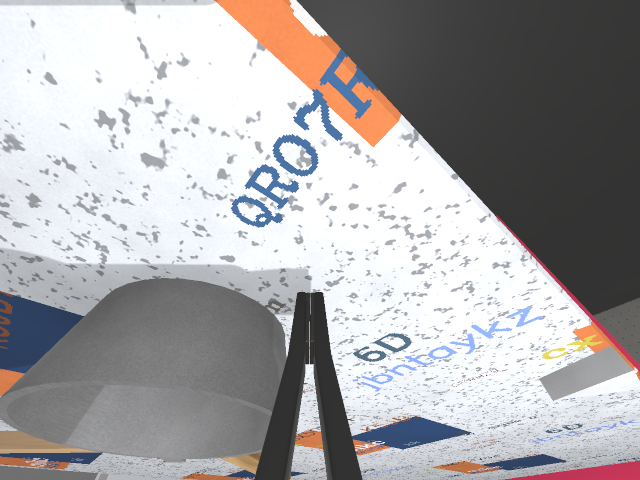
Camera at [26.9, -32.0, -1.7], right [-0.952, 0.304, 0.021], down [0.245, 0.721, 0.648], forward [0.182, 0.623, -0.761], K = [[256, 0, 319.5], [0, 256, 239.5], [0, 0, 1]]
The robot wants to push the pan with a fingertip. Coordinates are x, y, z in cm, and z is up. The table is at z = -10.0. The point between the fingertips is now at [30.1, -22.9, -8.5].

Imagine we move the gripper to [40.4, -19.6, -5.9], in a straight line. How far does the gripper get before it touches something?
About 1.5 cm

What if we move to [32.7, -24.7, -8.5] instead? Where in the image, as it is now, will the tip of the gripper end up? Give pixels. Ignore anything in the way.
[239, 293]

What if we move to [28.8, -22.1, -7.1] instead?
[345, 338]

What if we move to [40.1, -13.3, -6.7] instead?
[220, 433]

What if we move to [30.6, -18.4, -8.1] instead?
[328, 360]
